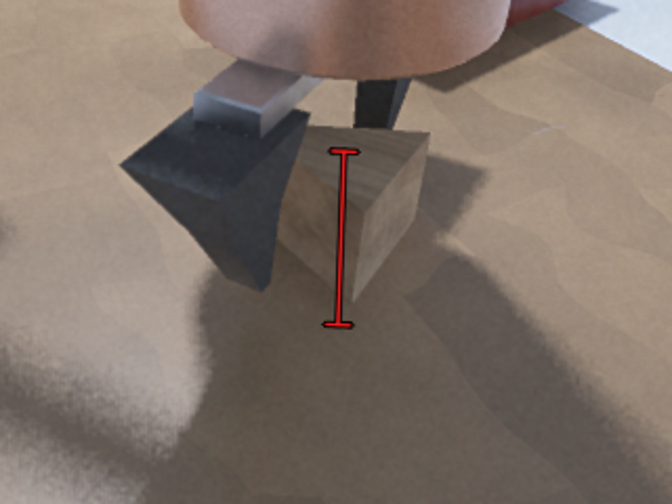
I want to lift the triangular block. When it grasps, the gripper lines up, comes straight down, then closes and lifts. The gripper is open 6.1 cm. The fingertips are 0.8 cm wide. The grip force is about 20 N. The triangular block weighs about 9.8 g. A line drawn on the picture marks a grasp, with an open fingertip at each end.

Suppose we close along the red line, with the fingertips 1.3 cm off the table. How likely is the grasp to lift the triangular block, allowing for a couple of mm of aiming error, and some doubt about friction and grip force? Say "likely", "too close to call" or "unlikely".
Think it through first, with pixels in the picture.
Open fingertips: [338, 324] and [344, 151]
Way in: clear.
The fingers overlap it by 1.1 cm from their tips.
Width at the pads: 3.2 cm
Once gripped, the pads press on it head-on.
Weight: about 9.8 g
Center of mass: [340, 198], 0.5 cm horizontally from the middle of where it's gripped
The pads can hold that.
Answer: likely
